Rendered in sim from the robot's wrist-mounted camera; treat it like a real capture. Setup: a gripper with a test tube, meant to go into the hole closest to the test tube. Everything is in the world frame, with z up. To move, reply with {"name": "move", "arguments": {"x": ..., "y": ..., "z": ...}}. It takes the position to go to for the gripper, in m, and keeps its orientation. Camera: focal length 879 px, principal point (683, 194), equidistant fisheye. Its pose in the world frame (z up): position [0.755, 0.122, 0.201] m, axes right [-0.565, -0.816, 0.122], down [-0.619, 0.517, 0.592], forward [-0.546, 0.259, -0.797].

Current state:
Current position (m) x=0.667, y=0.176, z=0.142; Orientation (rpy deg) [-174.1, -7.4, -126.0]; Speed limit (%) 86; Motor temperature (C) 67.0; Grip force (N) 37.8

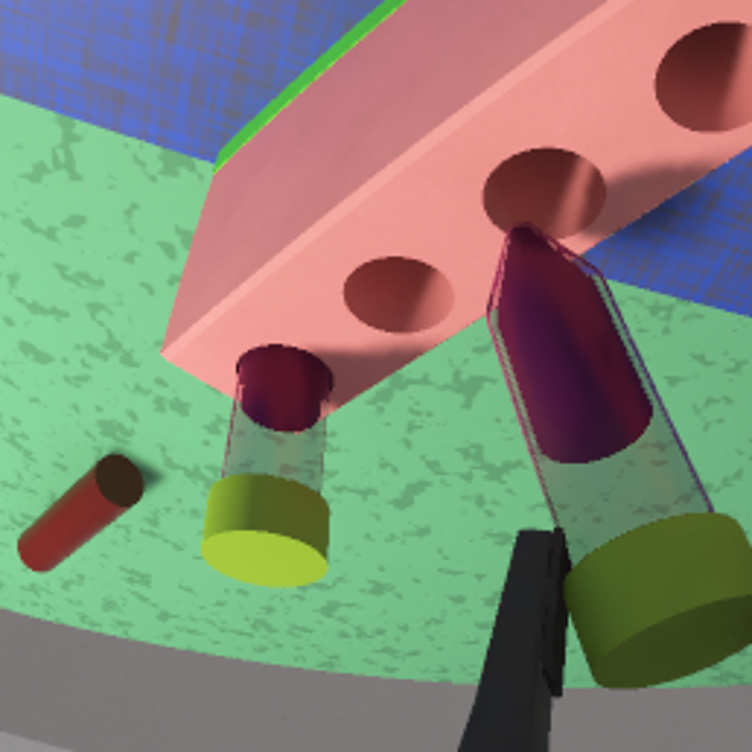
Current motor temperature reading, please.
67.0 C

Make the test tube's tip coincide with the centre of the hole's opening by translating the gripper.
{"name": "move", "arguments": {"x": 0.668, "y": 0.169, "z": 0.138}}
